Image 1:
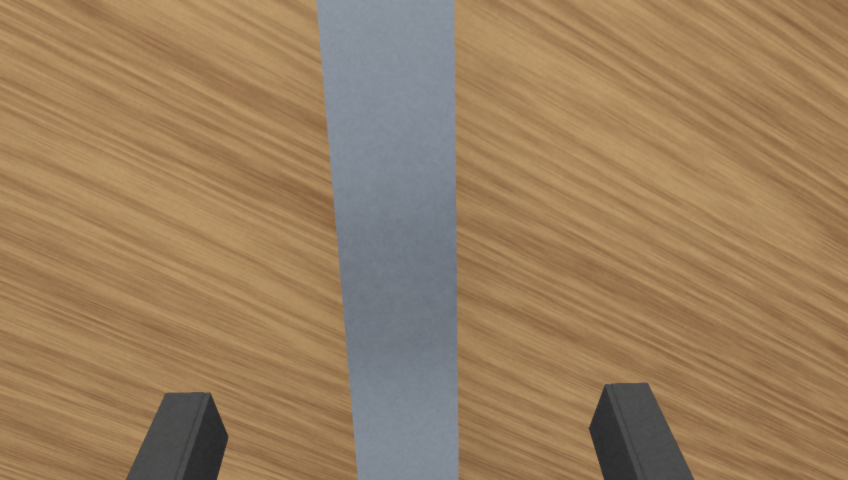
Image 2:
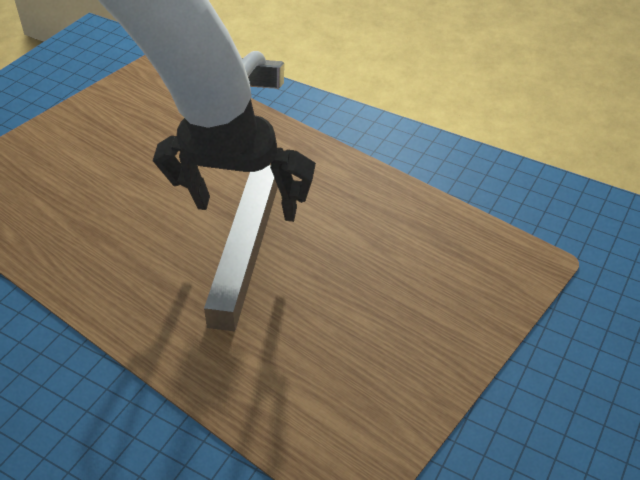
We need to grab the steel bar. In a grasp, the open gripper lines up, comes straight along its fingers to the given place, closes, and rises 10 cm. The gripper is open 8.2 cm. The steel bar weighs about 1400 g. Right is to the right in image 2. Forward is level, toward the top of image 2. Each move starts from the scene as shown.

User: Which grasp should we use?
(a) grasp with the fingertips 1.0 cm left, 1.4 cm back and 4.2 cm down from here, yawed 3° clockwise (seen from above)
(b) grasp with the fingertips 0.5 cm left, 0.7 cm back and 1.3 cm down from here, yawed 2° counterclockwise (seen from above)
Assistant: (a)

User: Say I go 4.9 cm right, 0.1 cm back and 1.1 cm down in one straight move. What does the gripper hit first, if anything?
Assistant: Nothing

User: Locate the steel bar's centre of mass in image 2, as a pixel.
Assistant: (244, 240)

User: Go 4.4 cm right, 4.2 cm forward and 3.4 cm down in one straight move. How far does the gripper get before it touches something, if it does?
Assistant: About 4.8 cm

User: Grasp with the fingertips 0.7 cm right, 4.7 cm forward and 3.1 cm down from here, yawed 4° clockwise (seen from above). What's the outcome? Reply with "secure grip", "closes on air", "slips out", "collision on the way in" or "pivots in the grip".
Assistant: pivots in the grip

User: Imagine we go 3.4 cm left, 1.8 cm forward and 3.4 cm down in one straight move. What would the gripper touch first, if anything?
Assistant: The steel bar

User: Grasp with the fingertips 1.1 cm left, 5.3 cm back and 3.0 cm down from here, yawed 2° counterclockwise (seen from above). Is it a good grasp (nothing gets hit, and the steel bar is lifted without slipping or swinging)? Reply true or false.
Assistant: false

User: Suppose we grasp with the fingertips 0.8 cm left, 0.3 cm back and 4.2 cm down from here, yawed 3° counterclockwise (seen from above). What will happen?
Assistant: It's held firmly, and lifts cleanly.

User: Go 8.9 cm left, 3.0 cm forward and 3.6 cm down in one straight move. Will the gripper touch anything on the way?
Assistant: Yes
